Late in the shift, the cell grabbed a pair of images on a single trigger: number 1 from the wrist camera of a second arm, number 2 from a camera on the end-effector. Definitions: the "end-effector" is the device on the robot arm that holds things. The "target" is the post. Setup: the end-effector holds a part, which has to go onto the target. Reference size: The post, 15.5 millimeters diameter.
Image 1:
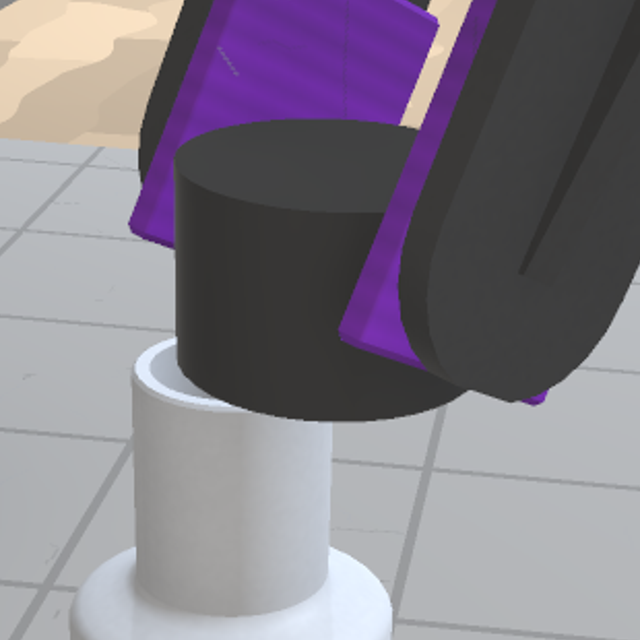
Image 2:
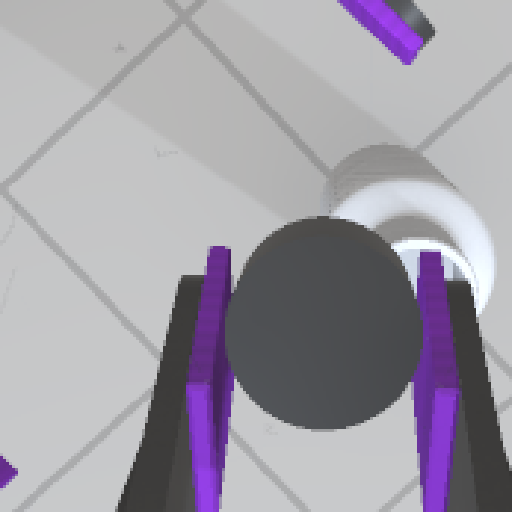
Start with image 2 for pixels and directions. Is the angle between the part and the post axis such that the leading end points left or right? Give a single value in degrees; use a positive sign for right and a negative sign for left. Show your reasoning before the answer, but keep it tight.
Leading end at (324, 304)
10 mm back along its center line: (323, 324)
If it were straight, that would be at (323, 324)
The difference has a component of 0.0 px right
At about 8.85 px/mm, that's 0.0 / 8.85 = 0.0 mm
Its back end leans asin(0.0 / 10) = 0° that way
Final answer: 0
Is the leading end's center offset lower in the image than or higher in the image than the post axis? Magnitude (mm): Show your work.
Leading end at (324, 304), post at (418, 297)
Gap along the axis ≈ 4.7 mm
Pushed straight on, it lands at (324, 295)
Its miss has a component of 1.2 px up in the image
Scale that way ≈ 7.76 px/mm
Offset = 1.2 / 7.76 = 0.2 mm
Final answer: higher, 0.2 mm
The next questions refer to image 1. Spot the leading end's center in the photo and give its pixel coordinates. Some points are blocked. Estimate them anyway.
(330, 360)
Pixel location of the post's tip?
(233, 367)
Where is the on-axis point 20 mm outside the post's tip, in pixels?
(233, 109)
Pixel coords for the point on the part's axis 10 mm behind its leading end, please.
(334, 225)
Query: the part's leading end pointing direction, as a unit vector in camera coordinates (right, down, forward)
[-0.06, 0.89, 0.46]
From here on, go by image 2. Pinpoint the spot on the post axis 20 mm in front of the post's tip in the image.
(434, 338)
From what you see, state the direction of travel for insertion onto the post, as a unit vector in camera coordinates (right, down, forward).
[0.02, -0.12, 0.99]
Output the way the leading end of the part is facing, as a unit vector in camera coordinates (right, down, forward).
[0.02, -0.12, 0.99]
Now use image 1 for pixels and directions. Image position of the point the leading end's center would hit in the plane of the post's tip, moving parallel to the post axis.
(329, 420)
